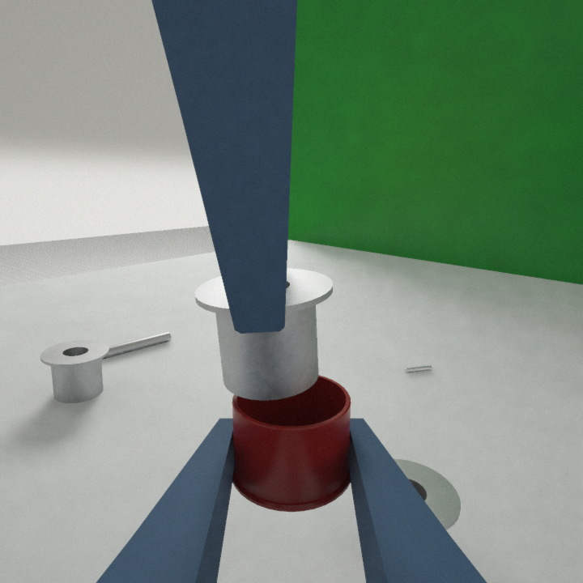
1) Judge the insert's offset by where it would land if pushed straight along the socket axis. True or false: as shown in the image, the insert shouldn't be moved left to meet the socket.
True
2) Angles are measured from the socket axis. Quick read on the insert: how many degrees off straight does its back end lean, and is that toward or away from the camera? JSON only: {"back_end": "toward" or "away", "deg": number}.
{"back_end": "toward", "deg": 3}
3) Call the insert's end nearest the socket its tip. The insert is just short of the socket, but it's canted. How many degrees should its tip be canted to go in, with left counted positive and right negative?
+3°
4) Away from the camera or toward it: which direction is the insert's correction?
Toward the camera.
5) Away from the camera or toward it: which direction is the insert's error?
Away from the camera.
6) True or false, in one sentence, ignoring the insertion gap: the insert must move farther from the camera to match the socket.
False, it must not move farther from the camera.
